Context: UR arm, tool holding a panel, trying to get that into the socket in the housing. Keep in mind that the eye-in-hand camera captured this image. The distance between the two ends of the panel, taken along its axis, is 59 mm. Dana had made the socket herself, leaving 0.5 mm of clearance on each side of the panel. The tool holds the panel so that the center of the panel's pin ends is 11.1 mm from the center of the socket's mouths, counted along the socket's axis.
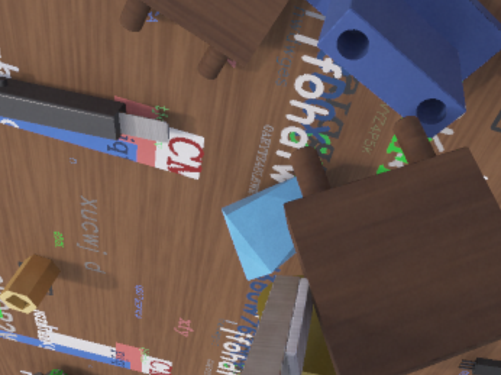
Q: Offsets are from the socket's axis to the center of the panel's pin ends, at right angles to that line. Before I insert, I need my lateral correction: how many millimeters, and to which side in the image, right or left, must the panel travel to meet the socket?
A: 8.6 mm, right
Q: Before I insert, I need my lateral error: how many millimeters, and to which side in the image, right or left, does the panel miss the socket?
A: 8.6 mm, left
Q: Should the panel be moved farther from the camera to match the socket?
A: No
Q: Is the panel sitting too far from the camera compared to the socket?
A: Yes
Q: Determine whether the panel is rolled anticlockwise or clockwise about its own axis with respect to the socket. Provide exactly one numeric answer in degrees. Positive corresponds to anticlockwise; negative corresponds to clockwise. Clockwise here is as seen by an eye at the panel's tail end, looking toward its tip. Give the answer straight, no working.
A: 41.9
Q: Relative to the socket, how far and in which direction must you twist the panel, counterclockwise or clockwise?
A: Twist it 41.9° clockwise.
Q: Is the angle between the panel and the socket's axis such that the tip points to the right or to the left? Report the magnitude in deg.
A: 26.1° left
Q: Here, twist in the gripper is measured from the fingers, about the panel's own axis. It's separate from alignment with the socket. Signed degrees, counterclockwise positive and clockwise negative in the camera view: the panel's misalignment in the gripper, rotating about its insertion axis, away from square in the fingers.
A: -5.6°
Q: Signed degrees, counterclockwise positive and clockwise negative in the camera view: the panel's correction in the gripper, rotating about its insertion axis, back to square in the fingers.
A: 5.6°
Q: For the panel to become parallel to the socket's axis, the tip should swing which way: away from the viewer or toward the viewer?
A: away
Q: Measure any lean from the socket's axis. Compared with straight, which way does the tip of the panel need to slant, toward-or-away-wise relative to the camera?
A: Away from the camera
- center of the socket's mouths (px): (393, 79)
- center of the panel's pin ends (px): (354, 137)
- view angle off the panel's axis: 62.4°
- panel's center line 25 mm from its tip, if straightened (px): (344, 202)
